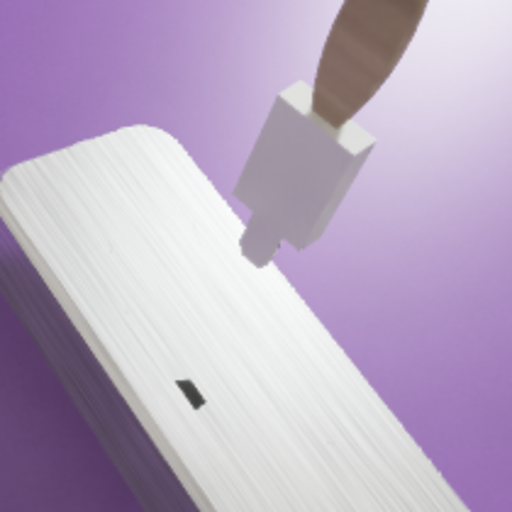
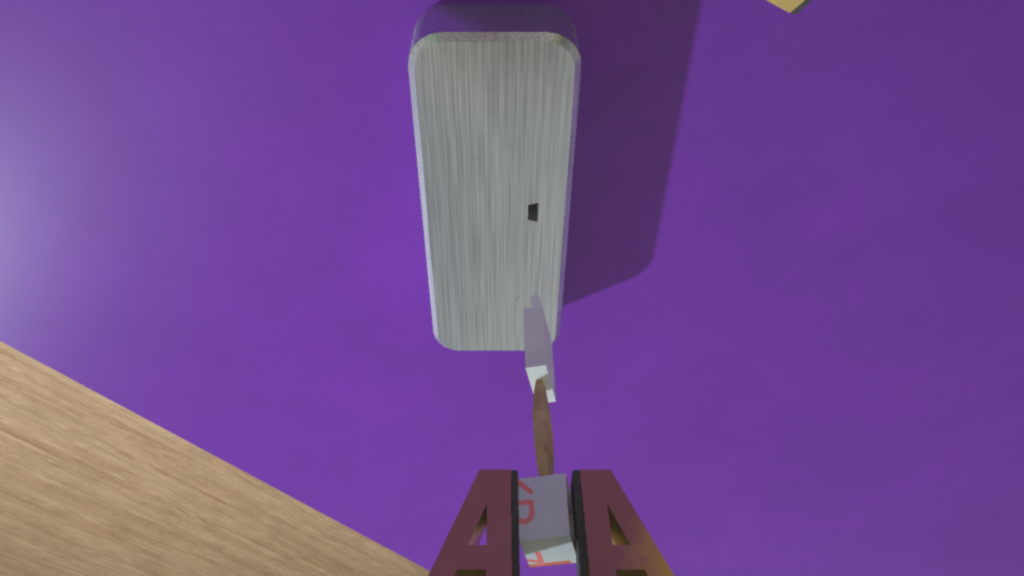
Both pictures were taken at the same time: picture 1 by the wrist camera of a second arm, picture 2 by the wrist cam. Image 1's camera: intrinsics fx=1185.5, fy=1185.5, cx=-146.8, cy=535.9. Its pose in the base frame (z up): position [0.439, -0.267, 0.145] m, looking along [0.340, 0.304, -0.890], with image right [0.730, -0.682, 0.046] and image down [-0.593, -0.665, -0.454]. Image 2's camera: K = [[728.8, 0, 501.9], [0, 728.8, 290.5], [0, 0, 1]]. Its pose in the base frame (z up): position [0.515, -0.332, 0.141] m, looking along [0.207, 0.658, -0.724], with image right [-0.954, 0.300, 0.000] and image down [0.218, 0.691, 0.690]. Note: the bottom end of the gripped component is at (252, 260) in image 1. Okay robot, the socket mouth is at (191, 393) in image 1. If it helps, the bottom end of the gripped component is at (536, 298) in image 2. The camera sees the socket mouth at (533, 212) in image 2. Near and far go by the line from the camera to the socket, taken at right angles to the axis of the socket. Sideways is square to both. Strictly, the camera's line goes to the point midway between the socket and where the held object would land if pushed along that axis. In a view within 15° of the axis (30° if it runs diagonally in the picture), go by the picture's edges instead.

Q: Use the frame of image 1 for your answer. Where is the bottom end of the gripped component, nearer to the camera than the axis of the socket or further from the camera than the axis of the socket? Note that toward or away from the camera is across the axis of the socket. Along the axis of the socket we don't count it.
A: further
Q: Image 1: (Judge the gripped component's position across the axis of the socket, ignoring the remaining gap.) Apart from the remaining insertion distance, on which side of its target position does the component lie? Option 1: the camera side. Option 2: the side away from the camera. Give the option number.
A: 2
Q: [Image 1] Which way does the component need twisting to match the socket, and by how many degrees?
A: Clockwise, 12°
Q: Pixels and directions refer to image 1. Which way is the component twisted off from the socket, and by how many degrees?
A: Counterclockwise, 12°
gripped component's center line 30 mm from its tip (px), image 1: (363, 47)
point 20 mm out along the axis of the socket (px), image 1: (241, 299)
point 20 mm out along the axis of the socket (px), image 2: (536, 273)
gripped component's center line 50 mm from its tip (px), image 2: (548, 539)
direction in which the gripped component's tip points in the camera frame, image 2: [0.00, -0.69, 0.72]
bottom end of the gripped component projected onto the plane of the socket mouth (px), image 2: (532, 216)
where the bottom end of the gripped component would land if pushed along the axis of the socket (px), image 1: (186, 386)
